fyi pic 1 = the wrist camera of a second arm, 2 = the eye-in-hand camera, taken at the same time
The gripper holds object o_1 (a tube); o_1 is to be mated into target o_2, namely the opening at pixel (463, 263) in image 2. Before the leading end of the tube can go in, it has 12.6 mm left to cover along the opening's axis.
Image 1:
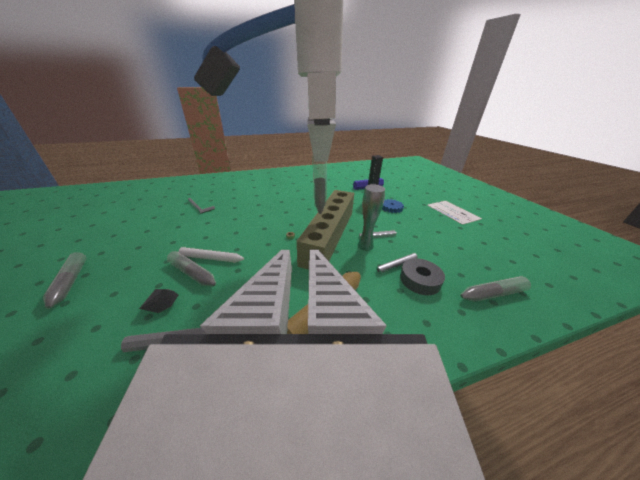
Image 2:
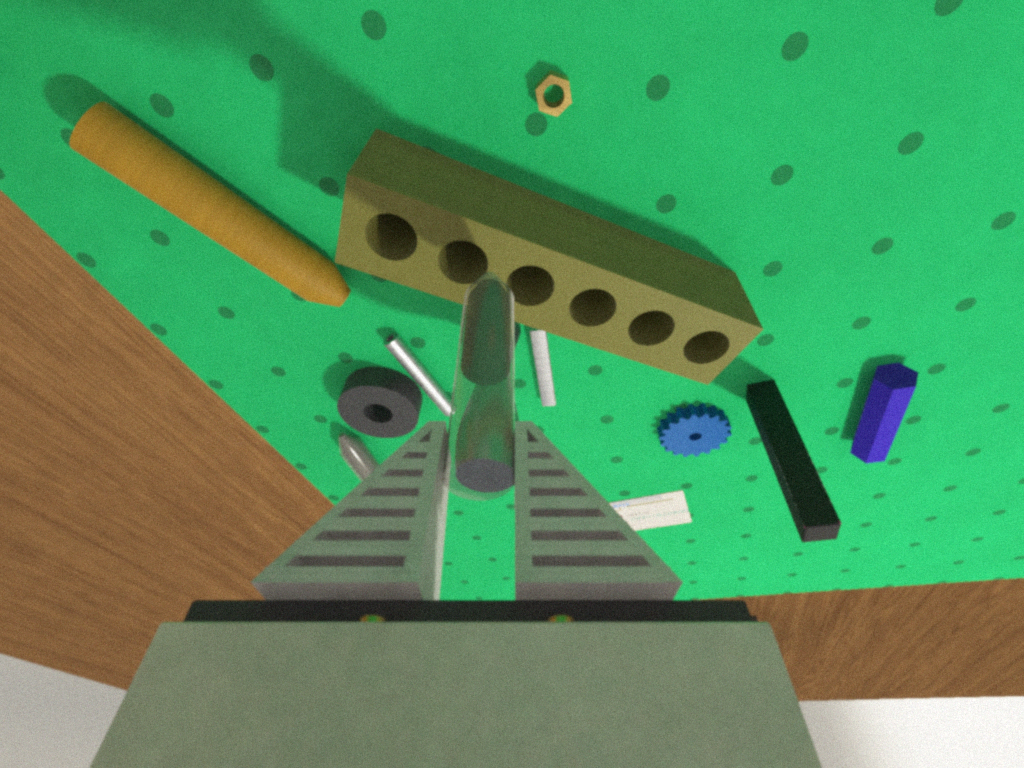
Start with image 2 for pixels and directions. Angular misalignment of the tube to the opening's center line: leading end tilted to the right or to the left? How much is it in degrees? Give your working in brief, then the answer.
Leading end at [490, 276]
50 mm back along its center line: [485, 362]
If it were straight, that would be at [479, 367]
The difference has a component of 4.7 px to the right
At about 3.21 px/mm, that's 4.7 / 3.21 = 1.5 mm
Its tail end leans asin(1.5 / 50) = 2° that way, so its leading end points to the left
So: Left, 2 degrees
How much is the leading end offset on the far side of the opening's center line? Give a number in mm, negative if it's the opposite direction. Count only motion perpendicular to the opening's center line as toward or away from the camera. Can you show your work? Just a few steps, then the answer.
Image 2: leading end at [490, 276], opening at [463, 263]
Image 1: leading end at [320, 213], opening at [321, 225]
Let g be the gap along the axis, d the offset away from image 2's camera, and s the offset to the right in image 2
s ≈ 11.5 mm
In image 2 it looks 2.6 mm out along the axis: 0.55 g + 0.84 d - 0.04 s = 2.6
In image 1 it looks 17.0 mm out along the axis: 0.85 g - 0.06 d + 0.52 s = 17.0
Solving: g = 12.6 mm, d = -4.6 mm
So: -4.6
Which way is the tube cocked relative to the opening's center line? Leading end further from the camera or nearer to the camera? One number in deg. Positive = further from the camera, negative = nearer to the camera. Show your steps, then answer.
If it were straight, the tube would be seen about 34° from end-on
It's seen about 32° from end-on
Its tail end leans 34 - 32 = 2° nearer to the camera, so its leading end points further from the camera
So: 2
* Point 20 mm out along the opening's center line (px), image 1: [322, 213]
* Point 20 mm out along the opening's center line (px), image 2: [457, 292]
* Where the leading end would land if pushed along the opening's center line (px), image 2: [492, 258]
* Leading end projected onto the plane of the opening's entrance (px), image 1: [320, 221]
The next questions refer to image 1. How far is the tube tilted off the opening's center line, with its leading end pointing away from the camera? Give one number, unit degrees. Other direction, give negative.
-2
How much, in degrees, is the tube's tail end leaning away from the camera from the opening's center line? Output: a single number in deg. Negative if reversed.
2
